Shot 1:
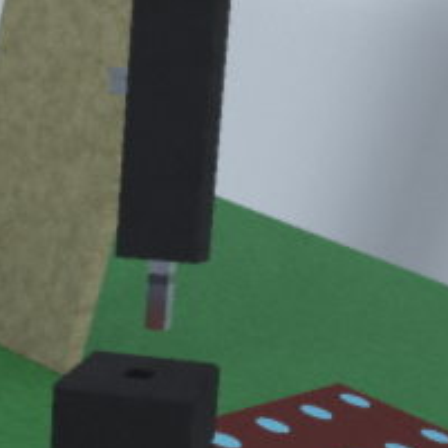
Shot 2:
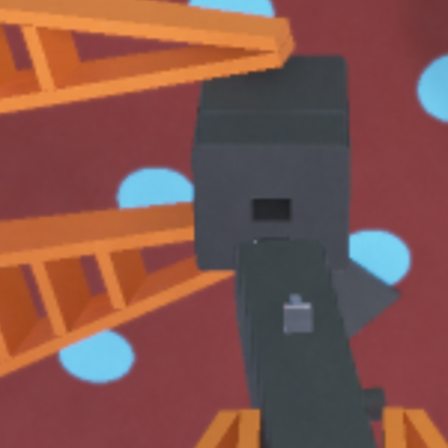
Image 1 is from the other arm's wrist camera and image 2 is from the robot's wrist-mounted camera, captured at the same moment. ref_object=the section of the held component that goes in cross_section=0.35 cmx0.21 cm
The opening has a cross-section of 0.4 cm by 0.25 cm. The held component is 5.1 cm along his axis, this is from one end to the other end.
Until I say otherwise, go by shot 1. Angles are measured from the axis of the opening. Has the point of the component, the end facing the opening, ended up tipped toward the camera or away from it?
Toward the camera
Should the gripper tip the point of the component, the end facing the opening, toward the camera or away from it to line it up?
Away from it
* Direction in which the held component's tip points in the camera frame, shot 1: [-0.07, 0.97, 0.23]
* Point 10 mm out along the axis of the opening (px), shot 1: (145, 277)
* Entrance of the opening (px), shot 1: (139, 372)
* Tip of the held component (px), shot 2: (271, 246)
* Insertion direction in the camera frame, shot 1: [-0.05, 0.94, 0.34]
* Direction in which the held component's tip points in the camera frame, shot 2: [-0.13, -0.50, 0.85]
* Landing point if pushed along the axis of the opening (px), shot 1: (155, 374)
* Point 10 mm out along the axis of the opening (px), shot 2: (269, 255)
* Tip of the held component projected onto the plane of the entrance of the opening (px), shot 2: (272, 224)
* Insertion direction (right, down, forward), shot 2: [-0.01, -0.52, 0.86]
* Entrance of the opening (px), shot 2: (271, 210)
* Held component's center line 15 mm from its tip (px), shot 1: (169, 178)
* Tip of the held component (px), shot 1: (157, 328)
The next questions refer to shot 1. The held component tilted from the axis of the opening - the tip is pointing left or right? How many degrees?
1° left
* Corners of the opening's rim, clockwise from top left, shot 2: (251, 199), (291, 199), (291, 222), (252, 221)
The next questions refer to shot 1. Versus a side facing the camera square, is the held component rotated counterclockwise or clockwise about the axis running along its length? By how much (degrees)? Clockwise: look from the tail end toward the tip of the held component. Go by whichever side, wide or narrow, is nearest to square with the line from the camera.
Unclear from this view: somewhere between 16° clockwise and 15° counterclockwise. I'd look again from closer, or from another side.
